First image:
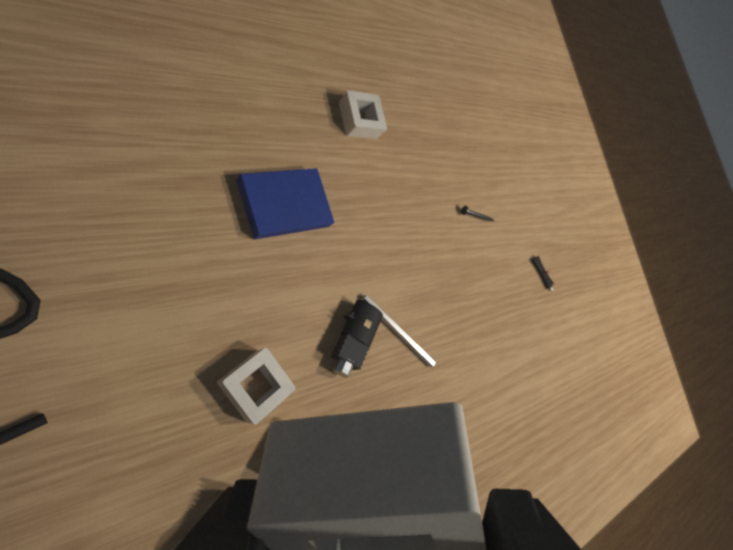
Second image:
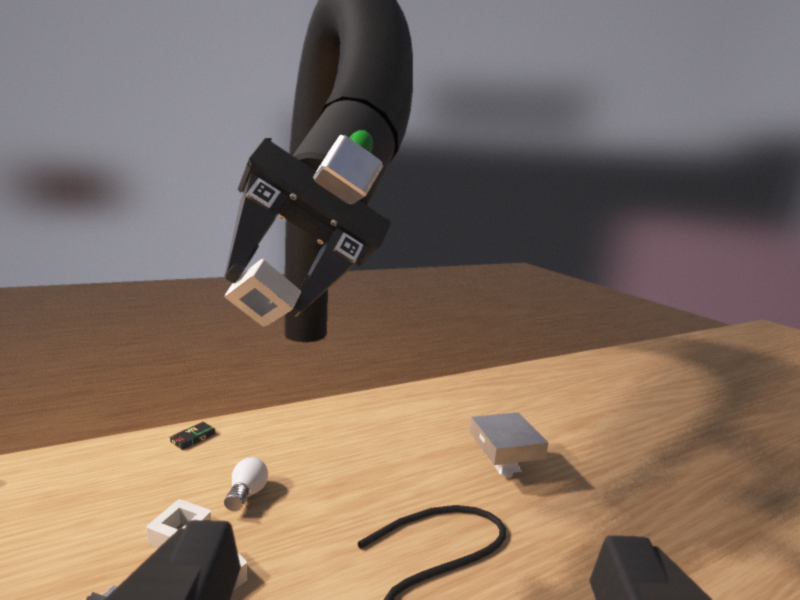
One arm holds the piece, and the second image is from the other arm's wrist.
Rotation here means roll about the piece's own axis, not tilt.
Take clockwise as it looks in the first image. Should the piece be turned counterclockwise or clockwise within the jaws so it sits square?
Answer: clockwise
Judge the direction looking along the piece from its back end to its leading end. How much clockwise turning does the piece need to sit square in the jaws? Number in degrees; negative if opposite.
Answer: 14.7
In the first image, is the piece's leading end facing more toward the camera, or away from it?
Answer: away
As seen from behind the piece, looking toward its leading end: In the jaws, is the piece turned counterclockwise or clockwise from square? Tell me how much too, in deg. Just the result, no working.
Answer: counterclockwise, 14.7 degrees
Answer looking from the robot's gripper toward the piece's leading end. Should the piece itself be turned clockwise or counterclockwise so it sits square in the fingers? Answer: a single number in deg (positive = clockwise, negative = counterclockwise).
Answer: 14.7
